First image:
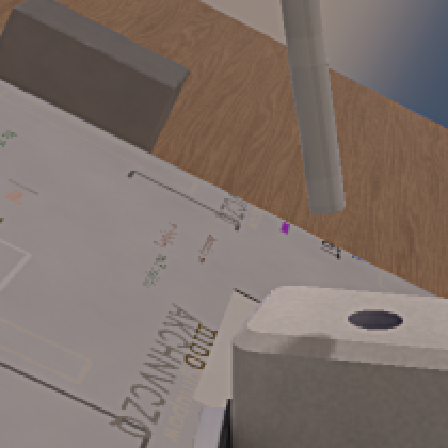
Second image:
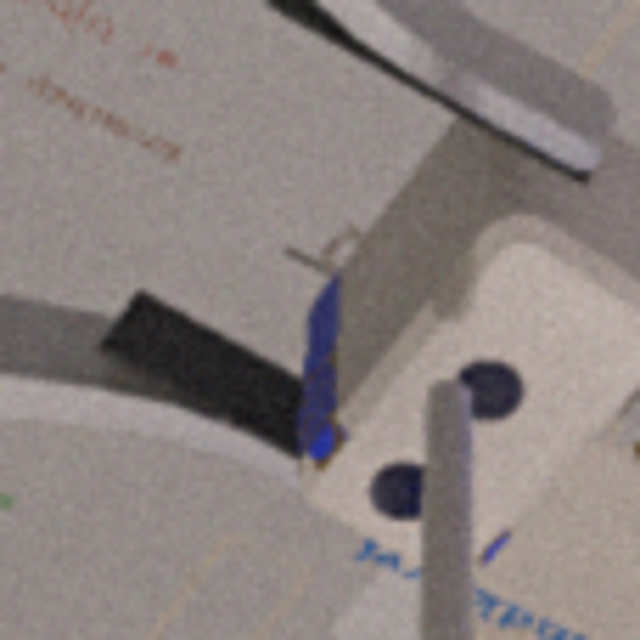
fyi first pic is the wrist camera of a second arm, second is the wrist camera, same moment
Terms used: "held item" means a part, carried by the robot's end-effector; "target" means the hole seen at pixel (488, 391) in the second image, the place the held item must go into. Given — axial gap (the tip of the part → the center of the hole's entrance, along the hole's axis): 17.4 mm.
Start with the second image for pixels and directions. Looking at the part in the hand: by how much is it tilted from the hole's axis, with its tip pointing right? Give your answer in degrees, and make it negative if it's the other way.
+1
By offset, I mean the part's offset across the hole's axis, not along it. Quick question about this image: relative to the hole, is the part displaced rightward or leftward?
It's displaced leftward.
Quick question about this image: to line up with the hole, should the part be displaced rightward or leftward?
It should be displaced rightward.
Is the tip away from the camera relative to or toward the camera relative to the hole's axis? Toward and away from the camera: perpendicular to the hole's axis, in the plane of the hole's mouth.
toward
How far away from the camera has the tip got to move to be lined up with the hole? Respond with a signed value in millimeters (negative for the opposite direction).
+9.4
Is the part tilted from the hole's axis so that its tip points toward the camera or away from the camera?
away
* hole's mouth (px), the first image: (375, 319)
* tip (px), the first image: (327, 207)
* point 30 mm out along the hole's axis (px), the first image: (383, 98)
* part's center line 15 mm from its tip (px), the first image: (311, 90)
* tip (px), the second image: (449, 400)
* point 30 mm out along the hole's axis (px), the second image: (494, 556)
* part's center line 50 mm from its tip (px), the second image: (446, 628)
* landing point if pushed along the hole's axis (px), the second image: (447, 310)
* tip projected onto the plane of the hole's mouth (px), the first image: (324, 339)
